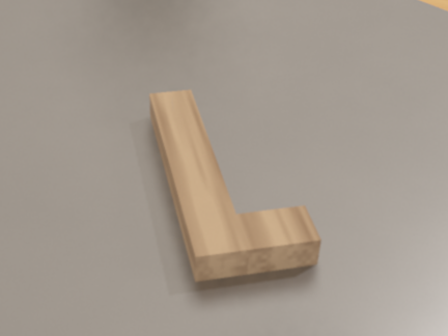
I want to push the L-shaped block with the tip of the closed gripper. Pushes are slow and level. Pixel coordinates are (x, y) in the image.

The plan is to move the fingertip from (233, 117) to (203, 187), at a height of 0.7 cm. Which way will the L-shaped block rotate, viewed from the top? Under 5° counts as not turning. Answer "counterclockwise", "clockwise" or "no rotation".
counterclockwise
